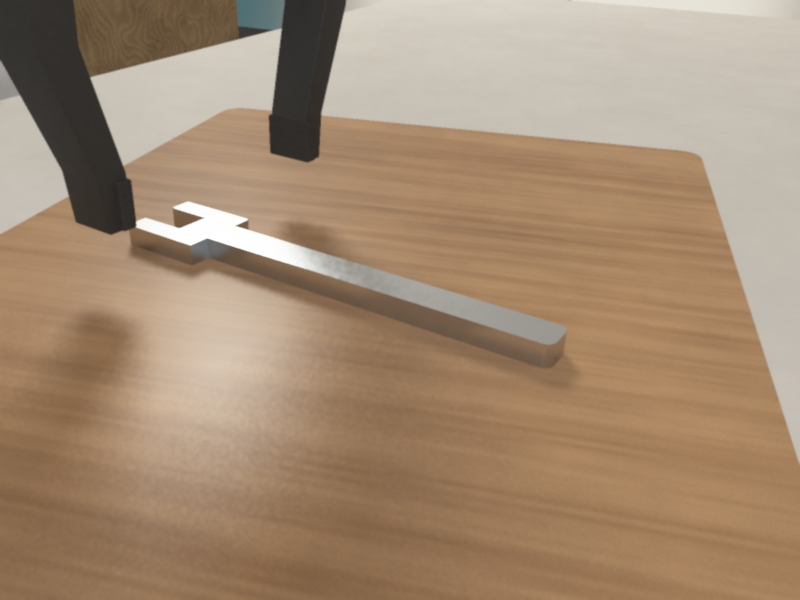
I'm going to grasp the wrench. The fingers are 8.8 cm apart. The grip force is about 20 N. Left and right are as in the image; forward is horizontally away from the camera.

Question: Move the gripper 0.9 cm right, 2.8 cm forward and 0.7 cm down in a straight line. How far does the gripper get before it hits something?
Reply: All the way
